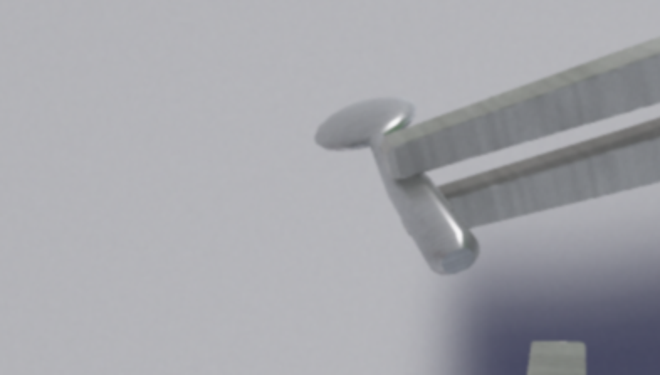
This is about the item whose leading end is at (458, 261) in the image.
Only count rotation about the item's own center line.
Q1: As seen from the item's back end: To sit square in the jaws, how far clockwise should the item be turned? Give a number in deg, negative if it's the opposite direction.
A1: -4
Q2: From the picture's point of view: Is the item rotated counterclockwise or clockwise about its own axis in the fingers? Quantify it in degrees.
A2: Counterclockwise, 4°
